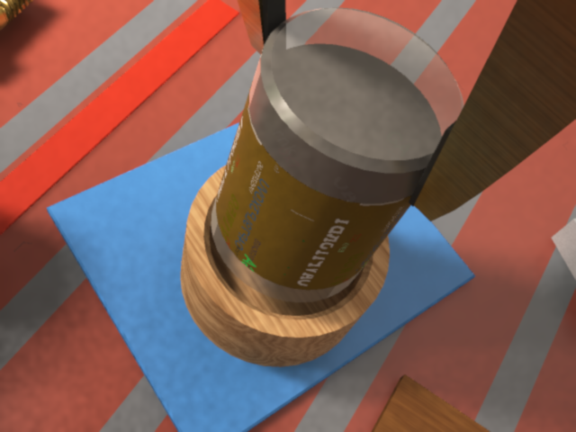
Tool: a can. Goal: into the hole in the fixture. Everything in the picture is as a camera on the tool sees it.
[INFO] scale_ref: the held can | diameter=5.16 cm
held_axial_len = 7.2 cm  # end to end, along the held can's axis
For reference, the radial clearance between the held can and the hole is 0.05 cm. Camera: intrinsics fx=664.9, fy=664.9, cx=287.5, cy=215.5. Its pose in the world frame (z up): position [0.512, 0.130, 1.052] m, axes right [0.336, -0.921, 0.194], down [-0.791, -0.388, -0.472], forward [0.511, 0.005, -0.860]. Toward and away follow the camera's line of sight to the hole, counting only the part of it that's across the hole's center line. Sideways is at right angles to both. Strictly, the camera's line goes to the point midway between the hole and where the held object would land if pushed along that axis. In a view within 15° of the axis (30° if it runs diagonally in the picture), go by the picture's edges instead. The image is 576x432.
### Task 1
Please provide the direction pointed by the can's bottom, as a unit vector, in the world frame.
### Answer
[-0.08, 0.04, -1.00]
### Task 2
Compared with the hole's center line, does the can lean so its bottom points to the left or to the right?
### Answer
Left
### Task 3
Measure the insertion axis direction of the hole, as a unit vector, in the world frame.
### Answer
[0.00, 0.00, -1.00]
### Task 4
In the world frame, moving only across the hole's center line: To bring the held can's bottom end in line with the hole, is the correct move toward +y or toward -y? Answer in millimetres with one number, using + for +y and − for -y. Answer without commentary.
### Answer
-1.1
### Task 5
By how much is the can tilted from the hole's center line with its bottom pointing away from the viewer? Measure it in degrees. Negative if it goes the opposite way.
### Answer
-4.9
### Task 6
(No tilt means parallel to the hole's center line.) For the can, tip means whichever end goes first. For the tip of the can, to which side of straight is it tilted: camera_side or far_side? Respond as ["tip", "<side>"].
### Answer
["tip", "camera_side"]
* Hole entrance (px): (290, 237)
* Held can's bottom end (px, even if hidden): (289, 231)
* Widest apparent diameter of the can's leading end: 146 px
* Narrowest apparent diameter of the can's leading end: 121 px
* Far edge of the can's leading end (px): (311, 179)
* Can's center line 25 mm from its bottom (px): (311, 189)
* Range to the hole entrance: 21.7 cm
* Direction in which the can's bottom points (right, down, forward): [-0.26, 0.52, 0.81]
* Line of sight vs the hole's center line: 29.1°
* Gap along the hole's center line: 2.4 mm
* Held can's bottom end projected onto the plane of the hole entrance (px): (287, 235)
